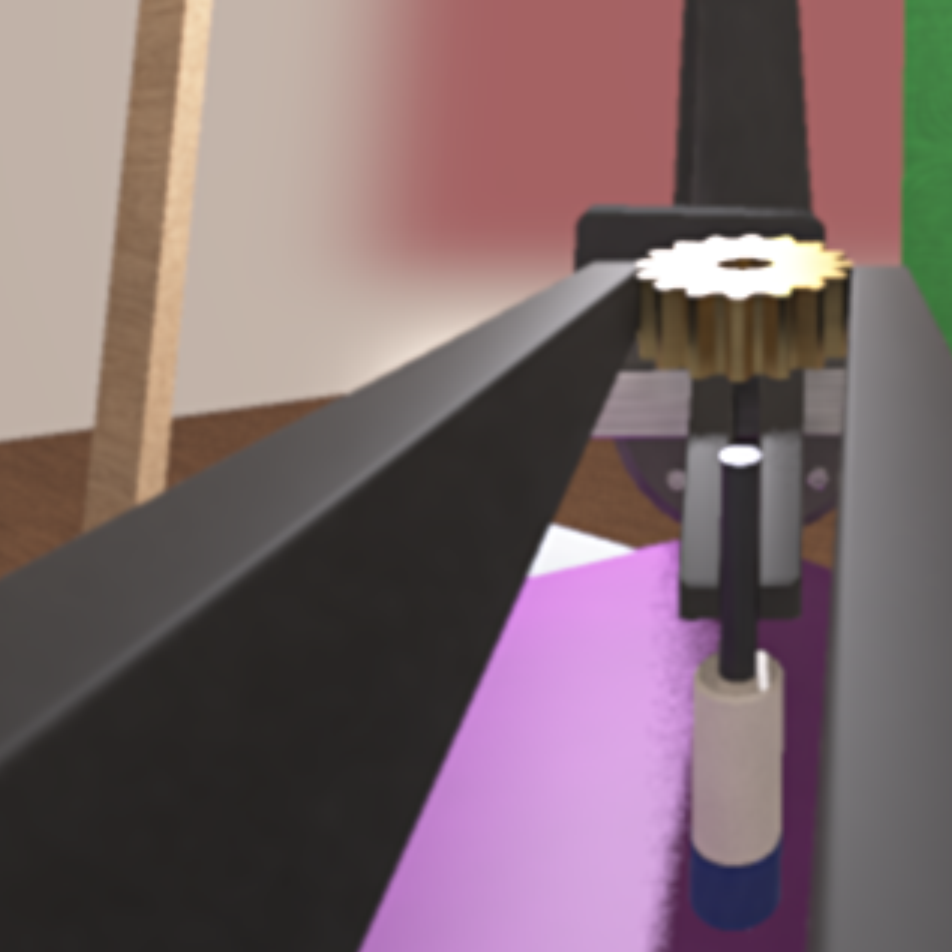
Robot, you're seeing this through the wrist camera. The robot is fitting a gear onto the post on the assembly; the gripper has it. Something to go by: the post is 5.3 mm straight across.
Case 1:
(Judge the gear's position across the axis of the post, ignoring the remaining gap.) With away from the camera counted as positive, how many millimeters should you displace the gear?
35 mm
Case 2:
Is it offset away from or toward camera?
Toward
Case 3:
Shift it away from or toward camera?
Away
